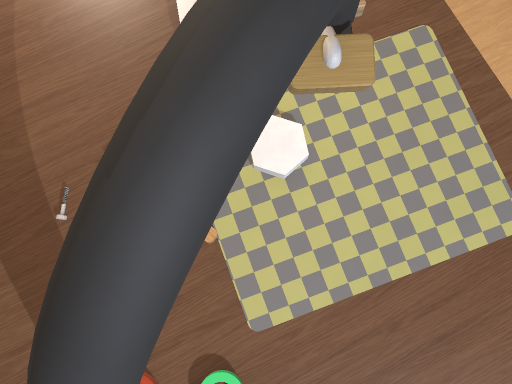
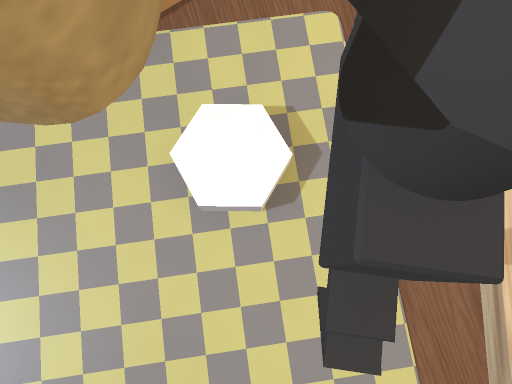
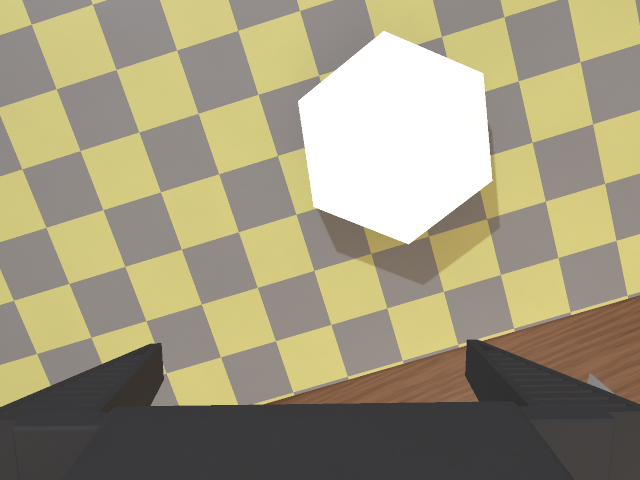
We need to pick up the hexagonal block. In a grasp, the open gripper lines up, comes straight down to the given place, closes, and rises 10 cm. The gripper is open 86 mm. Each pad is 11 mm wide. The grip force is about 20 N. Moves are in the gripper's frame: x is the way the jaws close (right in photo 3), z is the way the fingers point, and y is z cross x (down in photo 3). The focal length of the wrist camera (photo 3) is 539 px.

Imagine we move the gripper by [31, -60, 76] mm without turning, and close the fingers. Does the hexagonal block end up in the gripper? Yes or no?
Yes
